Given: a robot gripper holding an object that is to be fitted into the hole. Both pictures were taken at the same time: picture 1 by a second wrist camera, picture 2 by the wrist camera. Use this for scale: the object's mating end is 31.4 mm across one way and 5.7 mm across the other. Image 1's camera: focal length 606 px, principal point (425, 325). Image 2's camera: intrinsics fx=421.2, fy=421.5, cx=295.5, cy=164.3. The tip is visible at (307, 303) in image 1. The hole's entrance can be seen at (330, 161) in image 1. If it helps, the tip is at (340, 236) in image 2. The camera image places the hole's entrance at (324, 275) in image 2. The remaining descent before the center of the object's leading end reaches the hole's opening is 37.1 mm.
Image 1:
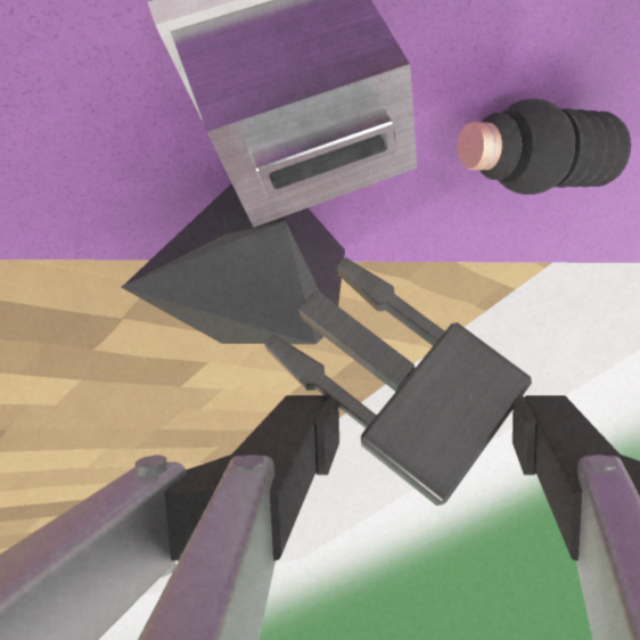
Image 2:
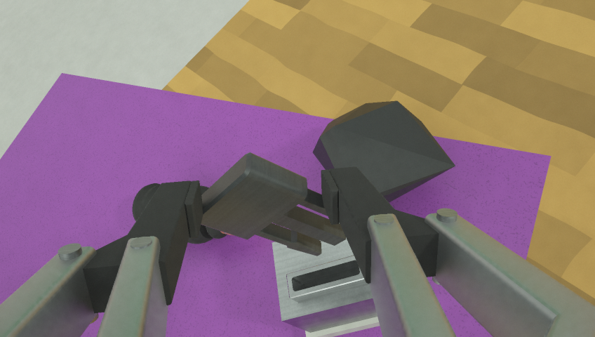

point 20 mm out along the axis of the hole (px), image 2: (309, 264)
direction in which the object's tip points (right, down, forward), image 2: [0.79, 0.37, 0.49]
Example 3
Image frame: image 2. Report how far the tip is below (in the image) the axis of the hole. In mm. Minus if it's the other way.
-3.9
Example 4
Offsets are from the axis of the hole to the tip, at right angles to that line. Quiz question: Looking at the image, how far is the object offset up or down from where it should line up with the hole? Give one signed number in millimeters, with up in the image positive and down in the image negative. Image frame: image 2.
+3.9 mm
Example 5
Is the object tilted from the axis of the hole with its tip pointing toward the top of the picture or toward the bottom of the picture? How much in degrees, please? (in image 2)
4° down
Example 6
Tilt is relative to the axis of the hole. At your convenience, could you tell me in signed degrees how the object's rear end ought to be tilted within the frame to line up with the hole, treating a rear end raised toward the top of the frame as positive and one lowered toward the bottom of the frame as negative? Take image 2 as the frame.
-4°
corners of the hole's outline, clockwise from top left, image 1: (267, 173), (386, 131), (388, 150), (274, 190)
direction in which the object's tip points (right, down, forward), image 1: [-0.79, -0.59, 0.14]
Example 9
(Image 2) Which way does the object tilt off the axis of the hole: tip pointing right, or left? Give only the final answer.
right
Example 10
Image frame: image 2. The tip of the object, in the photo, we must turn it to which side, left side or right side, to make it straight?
left
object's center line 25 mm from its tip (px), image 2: (287, 215)
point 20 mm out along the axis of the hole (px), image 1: (356, 218)
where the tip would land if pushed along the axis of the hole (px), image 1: (261, 187)
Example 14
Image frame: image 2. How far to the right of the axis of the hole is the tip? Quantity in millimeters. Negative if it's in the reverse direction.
18.7
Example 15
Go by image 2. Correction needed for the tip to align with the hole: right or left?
left
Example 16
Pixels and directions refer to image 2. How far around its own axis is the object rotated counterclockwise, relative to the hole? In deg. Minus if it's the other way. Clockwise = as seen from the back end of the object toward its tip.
-3
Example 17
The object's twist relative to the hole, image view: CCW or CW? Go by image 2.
CW
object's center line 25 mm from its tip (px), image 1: (391, 367)
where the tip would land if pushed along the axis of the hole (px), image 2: (364, 263)
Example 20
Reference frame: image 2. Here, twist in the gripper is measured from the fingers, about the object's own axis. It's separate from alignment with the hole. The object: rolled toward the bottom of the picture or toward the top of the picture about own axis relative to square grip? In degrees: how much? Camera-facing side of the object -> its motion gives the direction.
10° down
